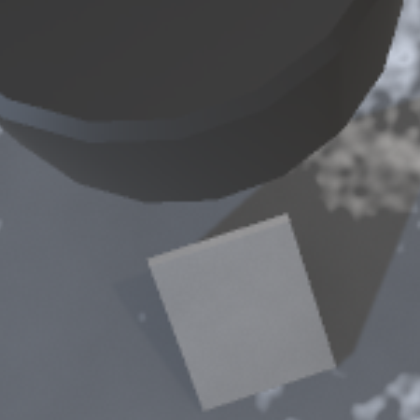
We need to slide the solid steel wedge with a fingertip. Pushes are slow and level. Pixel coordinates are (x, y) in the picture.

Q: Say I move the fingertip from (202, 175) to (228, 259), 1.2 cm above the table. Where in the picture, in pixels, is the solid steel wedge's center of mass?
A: (240, 297)

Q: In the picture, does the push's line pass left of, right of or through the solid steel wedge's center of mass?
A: Through it

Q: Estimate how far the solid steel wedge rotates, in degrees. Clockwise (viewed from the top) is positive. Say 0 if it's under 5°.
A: 0
